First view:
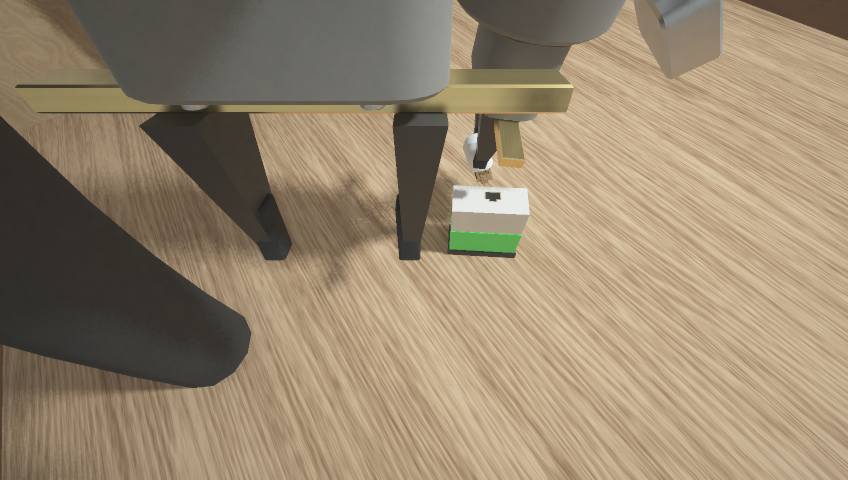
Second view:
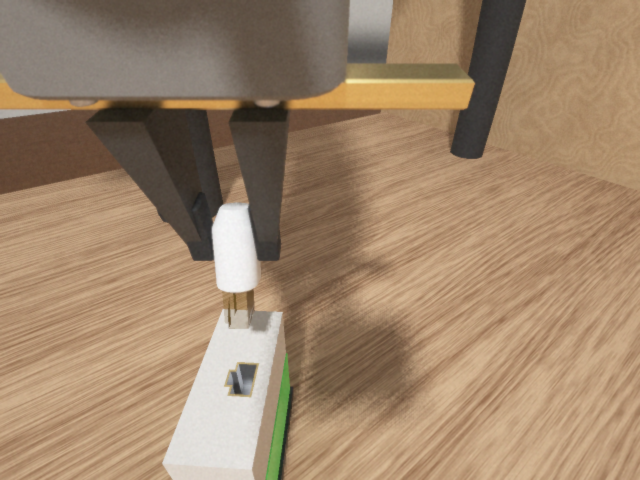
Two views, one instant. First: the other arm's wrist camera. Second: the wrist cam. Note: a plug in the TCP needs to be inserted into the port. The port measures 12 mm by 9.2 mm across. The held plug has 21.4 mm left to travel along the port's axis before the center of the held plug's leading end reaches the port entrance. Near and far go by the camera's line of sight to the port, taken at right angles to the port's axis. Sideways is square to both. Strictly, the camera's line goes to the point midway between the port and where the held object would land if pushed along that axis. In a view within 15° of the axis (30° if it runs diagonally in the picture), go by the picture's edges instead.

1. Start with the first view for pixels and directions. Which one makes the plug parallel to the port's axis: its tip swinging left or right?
Left
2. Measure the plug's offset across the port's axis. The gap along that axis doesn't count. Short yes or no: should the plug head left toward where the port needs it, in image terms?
No
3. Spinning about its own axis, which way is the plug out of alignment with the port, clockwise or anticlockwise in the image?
It's out anticlockwise.
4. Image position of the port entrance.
[492, 195]
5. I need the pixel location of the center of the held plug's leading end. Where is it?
[484, 177]
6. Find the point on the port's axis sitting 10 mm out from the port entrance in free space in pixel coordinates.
[494, 187]
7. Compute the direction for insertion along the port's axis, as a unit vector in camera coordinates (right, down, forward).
[0.04, 0.51, 0.86]
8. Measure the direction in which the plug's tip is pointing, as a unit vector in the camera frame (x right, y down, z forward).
[0.33, 0.50, 0.80]
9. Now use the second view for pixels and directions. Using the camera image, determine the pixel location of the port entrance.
[243, 378]
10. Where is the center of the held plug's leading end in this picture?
[242, 320]
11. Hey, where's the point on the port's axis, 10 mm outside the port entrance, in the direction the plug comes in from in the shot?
[240, 362]
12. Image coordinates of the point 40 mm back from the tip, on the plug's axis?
[235, 209]
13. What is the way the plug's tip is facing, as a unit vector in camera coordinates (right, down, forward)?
[-0.02, 0.95, 0.32]
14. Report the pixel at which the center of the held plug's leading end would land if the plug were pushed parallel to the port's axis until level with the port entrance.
[249, 356]
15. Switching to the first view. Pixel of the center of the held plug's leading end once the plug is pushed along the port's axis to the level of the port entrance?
[481, 195]
